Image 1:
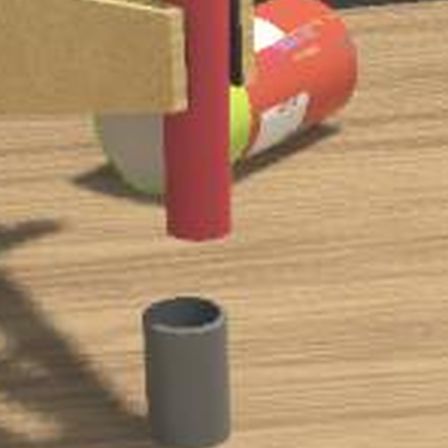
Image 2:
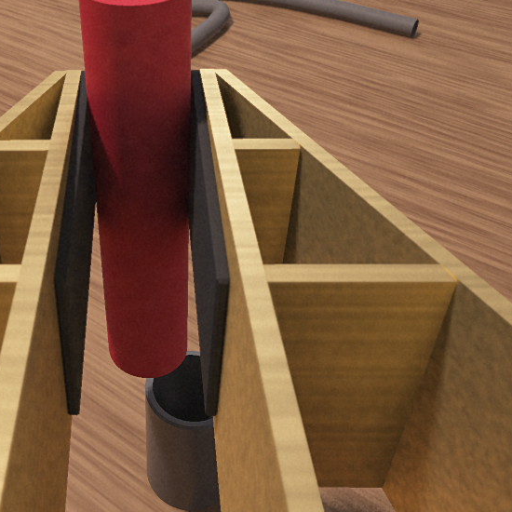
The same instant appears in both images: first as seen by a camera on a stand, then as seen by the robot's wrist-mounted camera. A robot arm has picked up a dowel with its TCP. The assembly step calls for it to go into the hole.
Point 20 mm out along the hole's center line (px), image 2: (195, 298)
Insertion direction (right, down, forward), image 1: [0.11, 0.92, 0.38]
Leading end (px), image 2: (147, 345)

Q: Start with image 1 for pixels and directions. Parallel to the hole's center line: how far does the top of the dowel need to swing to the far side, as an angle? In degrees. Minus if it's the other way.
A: -1
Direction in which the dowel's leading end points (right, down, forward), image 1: [0.10, 0.92, 0.37]
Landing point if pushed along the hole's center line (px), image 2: (148, 401)
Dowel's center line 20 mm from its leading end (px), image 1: (196, 121)

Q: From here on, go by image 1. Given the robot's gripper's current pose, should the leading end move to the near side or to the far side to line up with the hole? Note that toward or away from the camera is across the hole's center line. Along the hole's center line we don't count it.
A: Near side

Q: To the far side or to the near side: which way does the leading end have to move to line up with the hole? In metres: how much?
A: 0.0067 m to the near side
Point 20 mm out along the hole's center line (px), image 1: (180, 208)
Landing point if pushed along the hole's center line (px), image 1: (201, 297)
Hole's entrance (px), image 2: (191, 386)
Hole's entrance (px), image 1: (184, 313)

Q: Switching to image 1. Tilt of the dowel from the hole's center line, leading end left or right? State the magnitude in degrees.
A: 1 deg left

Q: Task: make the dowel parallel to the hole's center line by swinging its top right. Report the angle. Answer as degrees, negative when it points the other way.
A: -1
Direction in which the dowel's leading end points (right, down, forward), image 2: [0.04, 0.81, 0.58]
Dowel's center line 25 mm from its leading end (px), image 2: (143, 212)
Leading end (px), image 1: (198, 229)
